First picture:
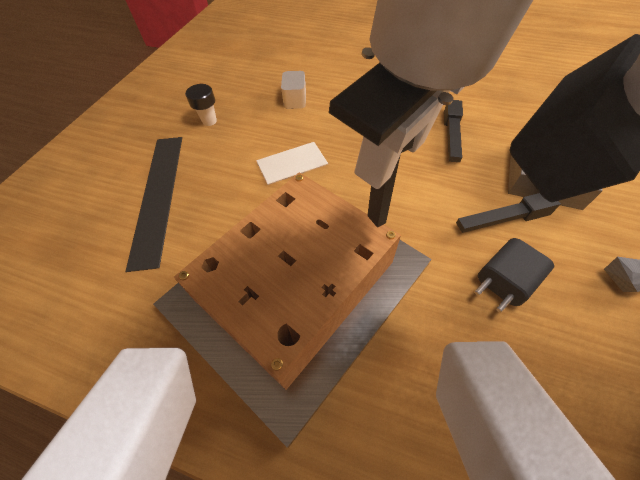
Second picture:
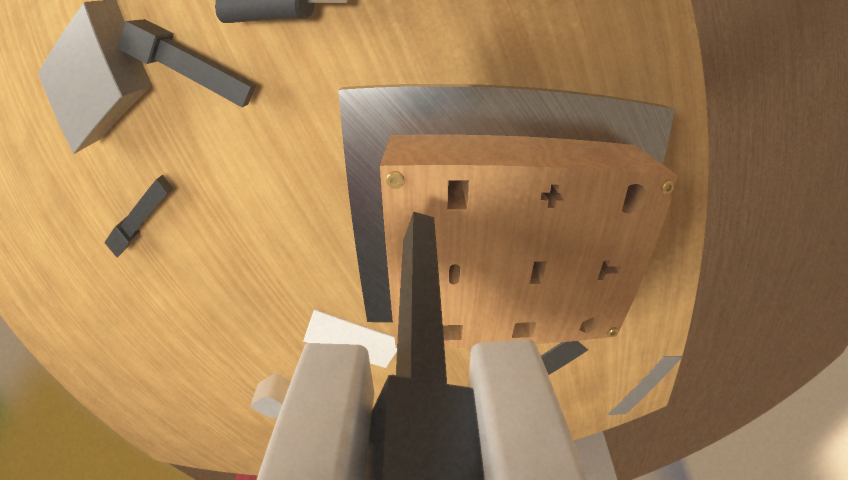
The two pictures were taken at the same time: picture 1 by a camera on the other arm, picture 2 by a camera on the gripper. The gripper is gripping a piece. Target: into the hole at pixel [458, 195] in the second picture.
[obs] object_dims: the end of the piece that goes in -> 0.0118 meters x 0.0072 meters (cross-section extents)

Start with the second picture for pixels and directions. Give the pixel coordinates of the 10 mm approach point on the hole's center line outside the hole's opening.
(460, 207)
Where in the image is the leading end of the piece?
(418, 229)
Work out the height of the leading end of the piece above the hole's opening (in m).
0.022 m
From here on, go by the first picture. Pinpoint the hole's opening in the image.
(363, 251)
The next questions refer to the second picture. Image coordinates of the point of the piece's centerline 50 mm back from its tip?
(419, 345)
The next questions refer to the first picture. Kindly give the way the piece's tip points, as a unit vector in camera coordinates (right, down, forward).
[0.05, 0.53, 0.84]
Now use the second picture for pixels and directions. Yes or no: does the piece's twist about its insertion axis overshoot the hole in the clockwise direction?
Yes
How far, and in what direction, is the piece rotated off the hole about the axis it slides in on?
19.0 degrees clockwise
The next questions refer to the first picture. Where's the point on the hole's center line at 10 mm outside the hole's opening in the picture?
(364, 244)
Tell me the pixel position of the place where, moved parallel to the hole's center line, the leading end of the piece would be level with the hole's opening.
(373, 237)
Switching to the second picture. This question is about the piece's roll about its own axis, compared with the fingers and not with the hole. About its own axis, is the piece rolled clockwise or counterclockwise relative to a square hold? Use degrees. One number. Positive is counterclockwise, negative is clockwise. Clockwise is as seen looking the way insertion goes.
-19.0
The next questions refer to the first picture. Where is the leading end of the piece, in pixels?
(376, 219)
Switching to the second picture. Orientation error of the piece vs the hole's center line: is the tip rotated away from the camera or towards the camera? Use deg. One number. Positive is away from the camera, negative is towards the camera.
-0.1
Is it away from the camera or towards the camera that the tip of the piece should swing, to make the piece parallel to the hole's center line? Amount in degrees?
away, 0.1°
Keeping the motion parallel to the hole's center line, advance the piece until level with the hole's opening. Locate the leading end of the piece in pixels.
(419, 200)
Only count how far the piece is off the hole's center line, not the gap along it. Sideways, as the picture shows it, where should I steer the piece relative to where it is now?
Further right
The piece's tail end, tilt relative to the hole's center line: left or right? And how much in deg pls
right, 1.2°
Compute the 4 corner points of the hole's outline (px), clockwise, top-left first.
(448, 180), (468, 180), (467, 209), (447, 209)
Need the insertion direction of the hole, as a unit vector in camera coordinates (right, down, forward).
[0.00, -0.53, 0.85]
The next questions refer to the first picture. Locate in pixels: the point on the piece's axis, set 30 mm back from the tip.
(381, 190)
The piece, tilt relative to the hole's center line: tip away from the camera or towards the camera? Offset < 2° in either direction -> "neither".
neither
